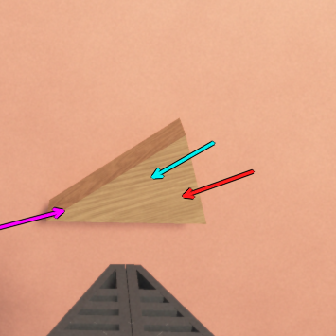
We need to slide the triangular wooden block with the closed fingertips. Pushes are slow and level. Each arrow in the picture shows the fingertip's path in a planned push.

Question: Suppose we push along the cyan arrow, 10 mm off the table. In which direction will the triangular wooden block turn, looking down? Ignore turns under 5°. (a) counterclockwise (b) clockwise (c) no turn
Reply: c
